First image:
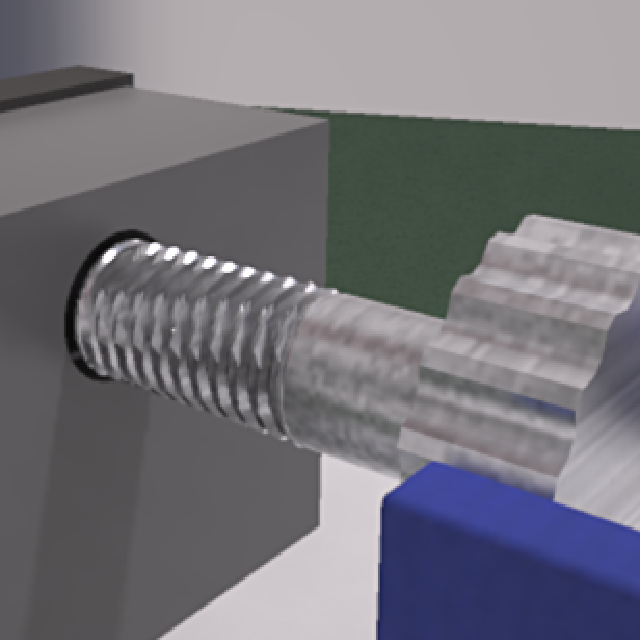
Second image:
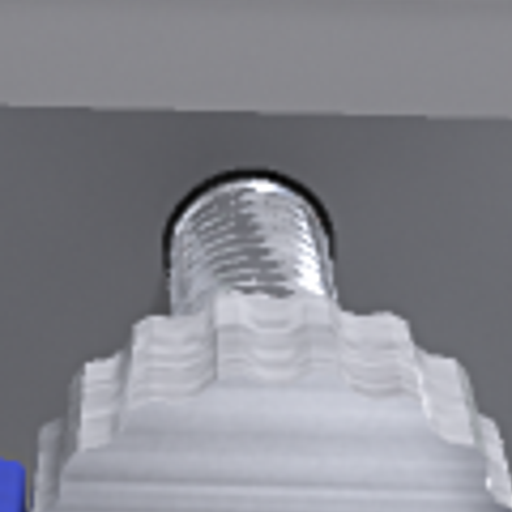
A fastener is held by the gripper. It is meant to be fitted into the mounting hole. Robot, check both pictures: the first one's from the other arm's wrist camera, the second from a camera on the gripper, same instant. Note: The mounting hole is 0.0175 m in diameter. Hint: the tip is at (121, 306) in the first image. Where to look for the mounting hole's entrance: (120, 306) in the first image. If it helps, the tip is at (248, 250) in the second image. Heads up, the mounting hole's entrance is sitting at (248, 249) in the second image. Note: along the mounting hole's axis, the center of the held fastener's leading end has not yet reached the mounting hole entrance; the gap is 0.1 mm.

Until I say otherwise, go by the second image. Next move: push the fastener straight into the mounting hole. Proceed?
Yes. It's lined up and straight, so push it straight in.
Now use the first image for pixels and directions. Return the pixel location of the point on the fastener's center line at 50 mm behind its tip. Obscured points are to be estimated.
(533, 434)
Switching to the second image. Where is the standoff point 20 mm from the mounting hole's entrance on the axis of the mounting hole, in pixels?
(254, 343)
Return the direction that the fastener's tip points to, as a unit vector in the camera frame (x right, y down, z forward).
[0.03, -0.58, 0.82]
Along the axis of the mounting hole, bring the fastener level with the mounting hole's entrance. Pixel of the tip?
(248, 249)
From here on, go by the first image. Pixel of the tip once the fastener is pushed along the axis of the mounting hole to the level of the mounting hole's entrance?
(120, 306)
